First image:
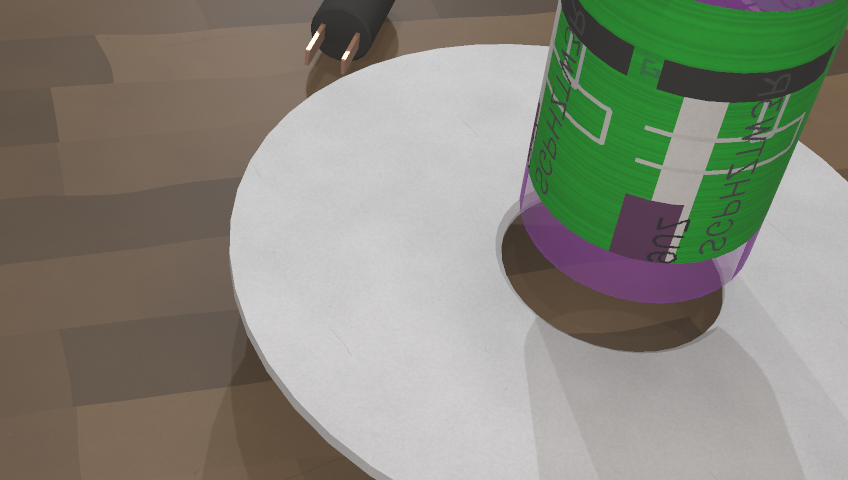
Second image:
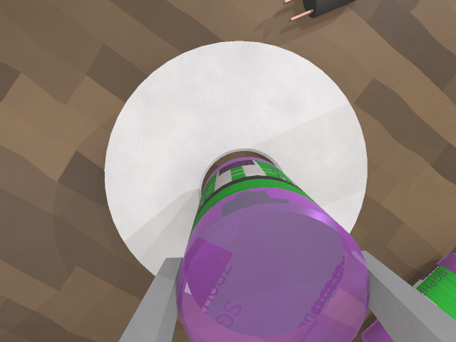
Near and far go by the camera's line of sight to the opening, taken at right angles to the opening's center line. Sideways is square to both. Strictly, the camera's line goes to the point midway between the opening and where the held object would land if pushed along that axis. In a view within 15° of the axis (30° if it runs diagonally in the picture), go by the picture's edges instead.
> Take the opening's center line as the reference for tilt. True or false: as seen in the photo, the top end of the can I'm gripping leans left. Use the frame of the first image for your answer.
True
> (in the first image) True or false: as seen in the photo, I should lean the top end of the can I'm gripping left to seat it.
False
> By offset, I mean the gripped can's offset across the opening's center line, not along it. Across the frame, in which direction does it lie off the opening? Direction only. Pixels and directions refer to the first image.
right
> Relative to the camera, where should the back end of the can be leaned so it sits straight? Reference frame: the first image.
Away from the camera
